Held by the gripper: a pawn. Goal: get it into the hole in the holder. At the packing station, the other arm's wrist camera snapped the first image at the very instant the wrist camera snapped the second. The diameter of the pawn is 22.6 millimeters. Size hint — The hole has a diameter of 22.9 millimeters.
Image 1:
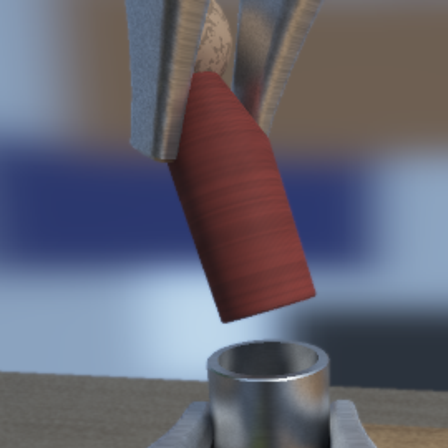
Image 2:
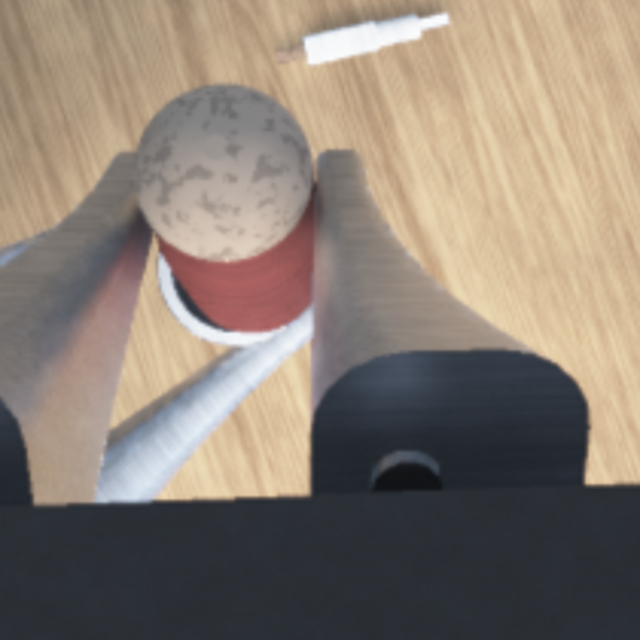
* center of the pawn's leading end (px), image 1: (269, 310)
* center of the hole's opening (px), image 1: (268, 357)
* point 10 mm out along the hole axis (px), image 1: (266, 315)
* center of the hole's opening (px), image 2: (237, 268)
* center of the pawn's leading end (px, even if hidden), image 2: (255, 265)
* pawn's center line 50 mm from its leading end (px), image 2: (230, 191)
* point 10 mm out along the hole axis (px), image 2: (232, 279)
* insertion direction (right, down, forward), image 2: [-0.08, -0.05, 0.99]
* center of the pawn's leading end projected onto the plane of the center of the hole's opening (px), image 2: (259, 254)
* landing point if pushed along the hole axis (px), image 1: (271, 351)

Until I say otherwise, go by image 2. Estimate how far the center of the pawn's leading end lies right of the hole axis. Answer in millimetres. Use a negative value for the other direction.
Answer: 3.9

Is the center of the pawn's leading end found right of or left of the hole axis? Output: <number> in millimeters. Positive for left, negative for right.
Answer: -3.9

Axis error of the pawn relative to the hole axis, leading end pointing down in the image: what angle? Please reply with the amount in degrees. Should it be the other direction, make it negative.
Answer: 20.9

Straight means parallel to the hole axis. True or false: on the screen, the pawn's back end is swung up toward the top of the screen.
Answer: True

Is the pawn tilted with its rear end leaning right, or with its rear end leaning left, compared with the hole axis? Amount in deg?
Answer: right, 0.4 degrees

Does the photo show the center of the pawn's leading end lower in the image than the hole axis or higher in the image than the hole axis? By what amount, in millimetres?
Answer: higher, 2.3 mm

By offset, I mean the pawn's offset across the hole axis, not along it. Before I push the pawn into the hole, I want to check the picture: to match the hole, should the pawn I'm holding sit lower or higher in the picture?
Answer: lower

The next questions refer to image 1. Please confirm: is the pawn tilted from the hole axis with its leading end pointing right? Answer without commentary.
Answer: yes

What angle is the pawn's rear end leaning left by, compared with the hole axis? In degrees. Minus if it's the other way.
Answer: 15.6
